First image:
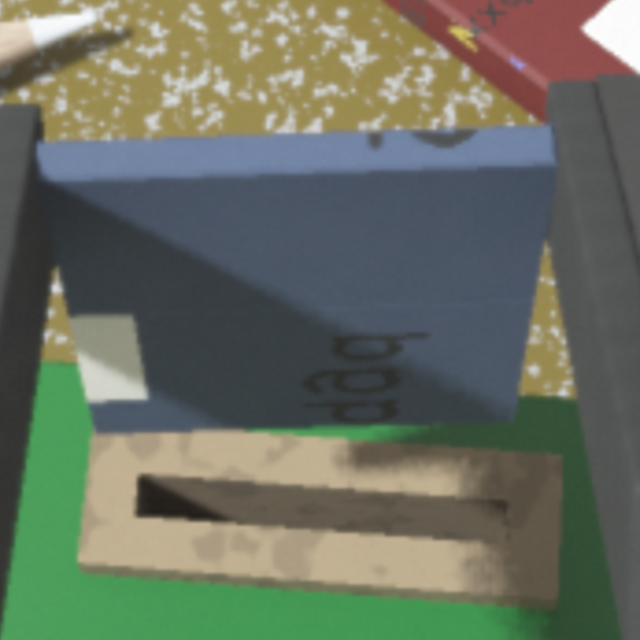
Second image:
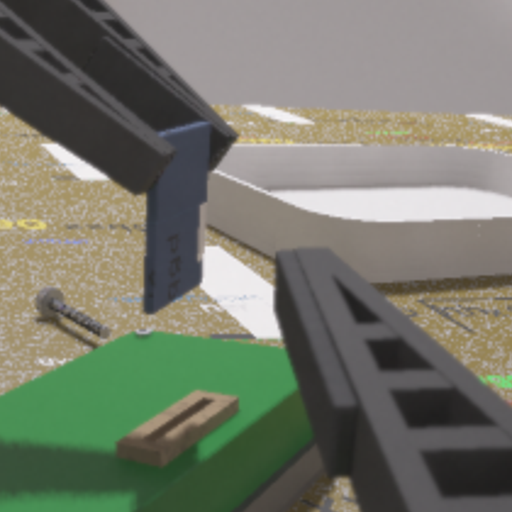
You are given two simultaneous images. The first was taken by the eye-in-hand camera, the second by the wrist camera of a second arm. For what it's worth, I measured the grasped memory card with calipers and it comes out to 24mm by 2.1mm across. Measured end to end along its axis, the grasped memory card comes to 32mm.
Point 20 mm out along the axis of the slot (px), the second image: (176, 319)
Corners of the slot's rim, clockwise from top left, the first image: (138, 473), (509, 500), (507, 544), (133, 516)
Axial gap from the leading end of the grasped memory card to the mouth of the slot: 24 mm
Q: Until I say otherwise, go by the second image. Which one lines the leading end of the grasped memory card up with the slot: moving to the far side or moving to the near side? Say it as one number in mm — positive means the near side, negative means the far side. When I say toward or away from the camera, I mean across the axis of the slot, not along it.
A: +1
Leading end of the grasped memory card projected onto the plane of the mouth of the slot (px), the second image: (178, 416)
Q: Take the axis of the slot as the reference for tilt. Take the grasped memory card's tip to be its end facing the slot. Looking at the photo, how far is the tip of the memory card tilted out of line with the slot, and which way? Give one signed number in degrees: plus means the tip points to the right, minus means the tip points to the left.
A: -4.3°
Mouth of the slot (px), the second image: (180, 418)
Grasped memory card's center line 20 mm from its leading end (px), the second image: (178, 194)
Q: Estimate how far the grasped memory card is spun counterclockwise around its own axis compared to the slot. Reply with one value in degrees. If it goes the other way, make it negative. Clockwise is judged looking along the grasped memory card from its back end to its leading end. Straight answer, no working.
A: +6.4
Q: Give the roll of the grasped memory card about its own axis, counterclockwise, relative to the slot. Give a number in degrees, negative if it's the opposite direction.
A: +6.4
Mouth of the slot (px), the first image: (321, 508)
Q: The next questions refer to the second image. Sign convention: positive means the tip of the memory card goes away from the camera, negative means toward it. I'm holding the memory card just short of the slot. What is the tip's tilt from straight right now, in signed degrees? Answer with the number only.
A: 2.7
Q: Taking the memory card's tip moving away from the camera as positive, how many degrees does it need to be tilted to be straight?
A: -2.7°
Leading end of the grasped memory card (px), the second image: (174, 297)
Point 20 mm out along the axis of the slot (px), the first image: (316, 421)
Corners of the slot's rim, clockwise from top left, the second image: (140, 439), (203, 397), (216, 399), (154, 442)
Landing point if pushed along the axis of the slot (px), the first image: (310, 519)
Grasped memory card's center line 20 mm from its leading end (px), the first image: (299, 263)
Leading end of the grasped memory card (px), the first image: (303, 412)
